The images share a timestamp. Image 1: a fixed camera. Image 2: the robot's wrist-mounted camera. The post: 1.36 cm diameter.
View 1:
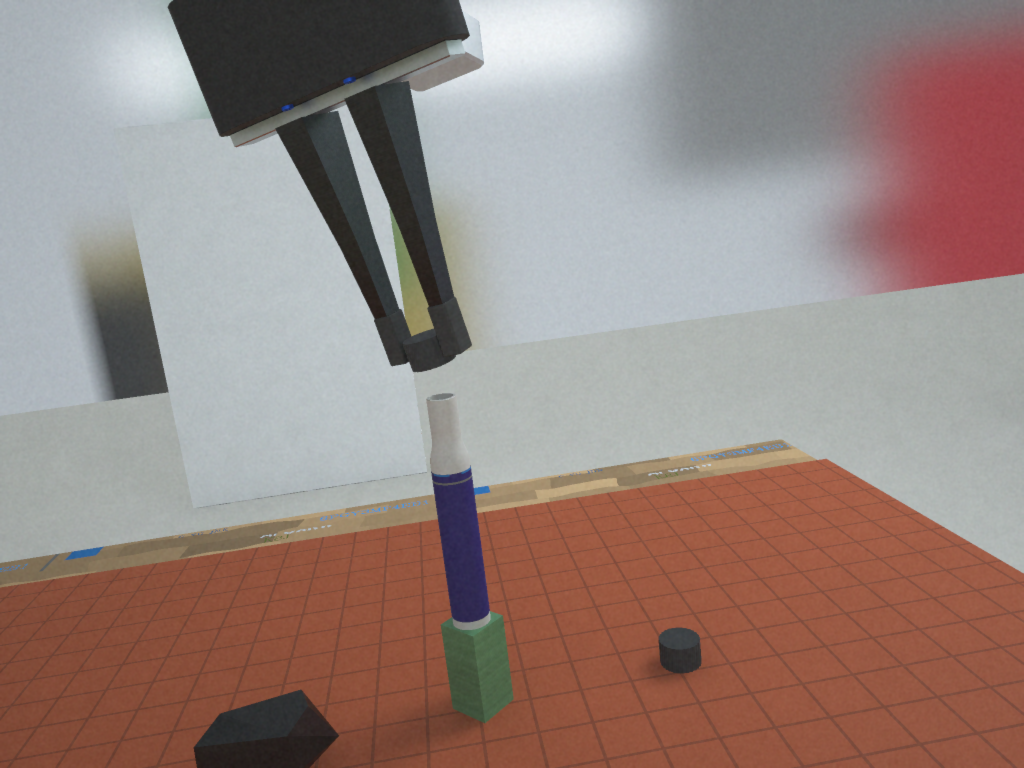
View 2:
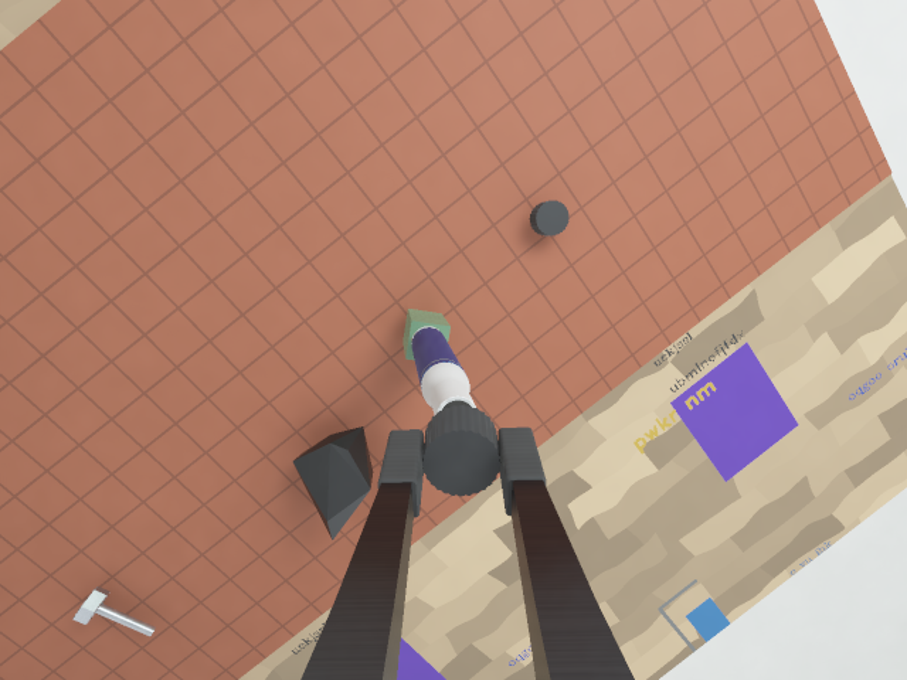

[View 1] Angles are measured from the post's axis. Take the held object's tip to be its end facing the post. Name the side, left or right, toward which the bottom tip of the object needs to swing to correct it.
left
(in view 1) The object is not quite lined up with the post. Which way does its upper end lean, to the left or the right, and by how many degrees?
To the left, 12°
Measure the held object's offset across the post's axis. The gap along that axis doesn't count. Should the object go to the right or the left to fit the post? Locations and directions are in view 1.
It should go to the right.
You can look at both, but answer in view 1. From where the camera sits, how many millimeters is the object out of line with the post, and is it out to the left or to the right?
1.0 mm, to the left
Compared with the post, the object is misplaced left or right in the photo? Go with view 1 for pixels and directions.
Left
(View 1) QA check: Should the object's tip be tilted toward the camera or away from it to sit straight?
The tip should be tilted 2° toward the camera.
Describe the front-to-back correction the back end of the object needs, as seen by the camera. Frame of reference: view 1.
Leaning away from the camera
